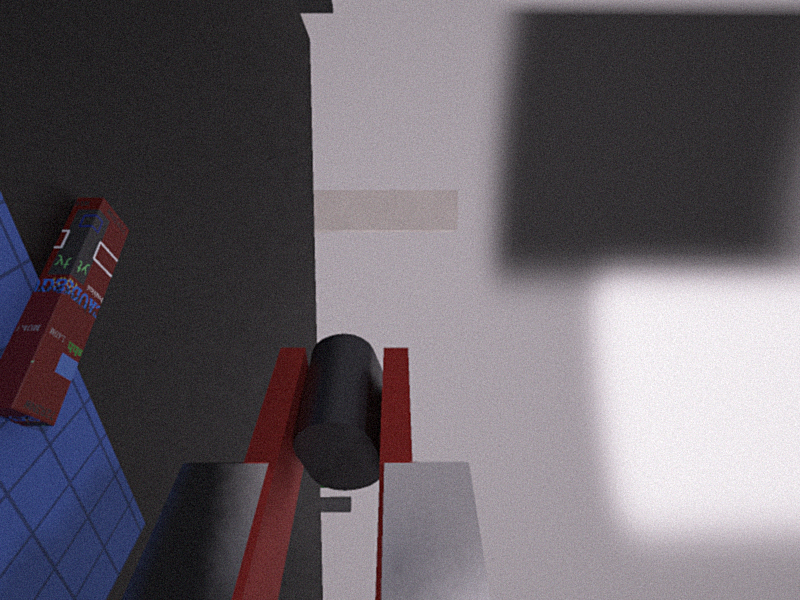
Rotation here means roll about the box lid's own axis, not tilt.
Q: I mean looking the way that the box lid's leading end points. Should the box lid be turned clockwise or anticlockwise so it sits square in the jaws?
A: Clockwise
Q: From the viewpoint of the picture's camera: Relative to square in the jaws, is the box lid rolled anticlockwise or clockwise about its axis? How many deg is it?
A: 17° anticlockwise
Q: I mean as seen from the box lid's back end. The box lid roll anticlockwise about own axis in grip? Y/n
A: Yes
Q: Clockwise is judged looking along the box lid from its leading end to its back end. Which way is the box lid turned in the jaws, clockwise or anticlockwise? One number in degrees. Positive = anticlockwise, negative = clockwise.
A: -17
